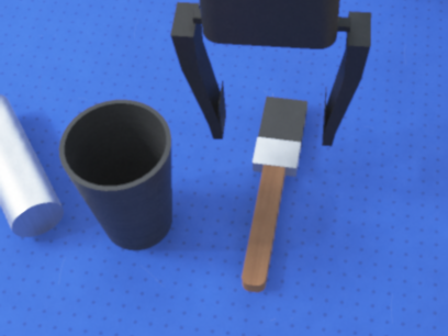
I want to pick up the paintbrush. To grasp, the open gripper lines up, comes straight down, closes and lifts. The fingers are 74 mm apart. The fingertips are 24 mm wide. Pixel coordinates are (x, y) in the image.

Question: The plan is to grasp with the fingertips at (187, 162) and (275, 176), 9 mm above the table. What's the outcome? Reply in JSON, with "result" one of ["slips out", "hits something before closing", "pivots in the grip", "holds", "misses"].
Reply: {"result": "hits something before closing"}
